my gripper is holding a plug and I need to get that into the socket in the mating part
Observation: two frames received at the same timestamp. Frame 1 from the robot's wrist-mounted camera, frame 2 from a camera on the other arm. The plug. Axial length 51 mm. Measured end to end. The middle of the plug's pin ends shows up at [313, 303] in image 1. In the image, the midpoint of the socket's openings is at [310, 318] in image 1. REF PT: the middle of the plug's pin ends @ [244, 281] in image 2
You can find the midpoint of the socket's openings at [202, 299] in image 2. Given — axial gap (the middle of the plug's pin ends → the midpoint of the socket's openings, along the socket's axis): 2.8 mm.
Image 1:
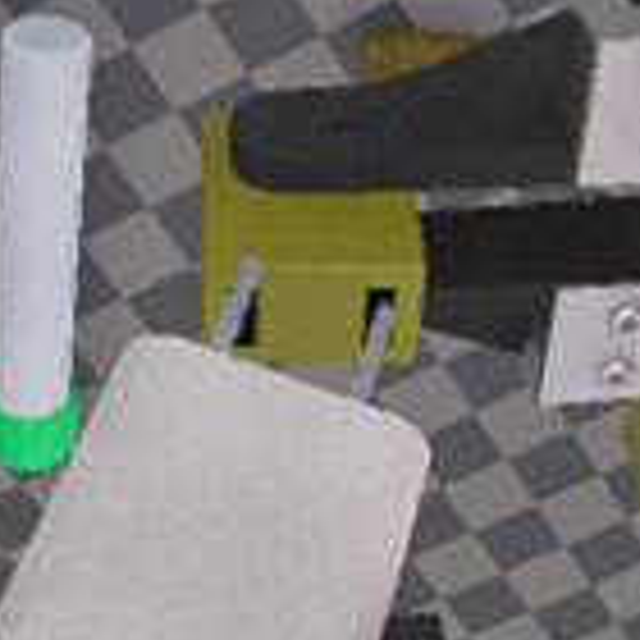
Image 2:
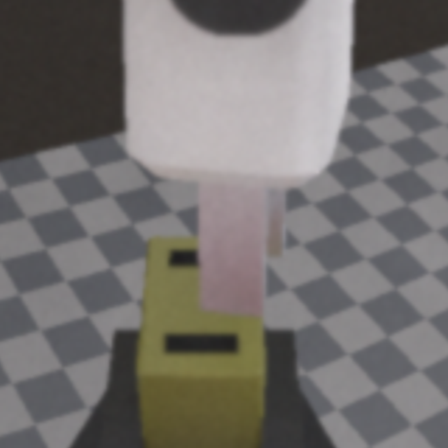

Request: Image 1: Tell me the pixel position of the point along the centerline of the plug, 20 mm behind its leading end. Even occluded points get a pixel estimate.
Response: [255, 462]

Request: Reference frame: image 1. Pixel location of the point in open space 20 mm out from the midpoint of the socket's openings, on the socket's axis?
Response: [319, 479]

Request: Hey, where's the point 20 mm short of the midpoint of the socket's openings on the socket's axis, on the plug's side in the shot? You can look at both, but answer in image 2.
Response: [199, 157]

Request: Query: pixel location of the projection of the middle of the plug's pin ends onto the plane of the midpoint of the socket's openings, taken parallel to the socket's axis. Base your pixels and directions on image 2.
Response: [244, 299]

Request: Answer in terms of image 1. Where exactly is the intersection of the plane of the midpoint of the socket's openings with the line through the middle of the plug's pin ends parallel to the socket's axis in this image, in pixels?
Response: [312, 283]

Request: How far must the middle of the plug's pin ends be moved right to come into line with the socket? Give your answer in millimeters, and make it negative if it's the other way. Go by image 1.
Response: 0

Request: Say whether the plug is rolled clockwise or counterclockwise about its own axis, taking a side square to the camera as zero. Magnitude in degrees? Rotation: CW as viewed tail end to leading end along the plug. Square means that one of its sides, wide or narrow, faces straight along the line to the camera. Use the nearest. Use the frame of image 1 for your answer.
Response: 0 deg

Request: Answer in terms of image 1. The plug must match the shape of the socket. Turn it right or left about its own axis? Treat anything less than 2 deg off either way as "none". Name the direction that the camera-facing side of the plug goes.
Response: Left

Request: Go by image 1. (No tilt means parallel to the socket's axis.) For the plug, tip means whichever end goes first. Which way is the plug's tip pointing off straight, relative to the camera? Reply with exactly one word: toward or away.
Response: away

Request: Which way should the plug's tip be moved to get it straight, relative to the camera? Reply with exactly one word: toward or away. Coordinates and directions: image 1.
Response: toward

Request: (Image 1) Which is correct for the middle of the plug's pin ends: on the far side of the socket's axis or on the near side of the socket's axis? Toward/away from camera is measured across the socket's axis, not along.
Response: Near side

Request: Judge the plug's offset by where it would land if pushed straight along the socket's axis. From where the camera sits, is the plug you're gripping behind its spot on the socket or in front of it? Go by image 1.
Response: In front

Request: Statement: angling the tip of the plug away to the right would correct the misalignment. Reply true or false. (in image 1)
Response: false
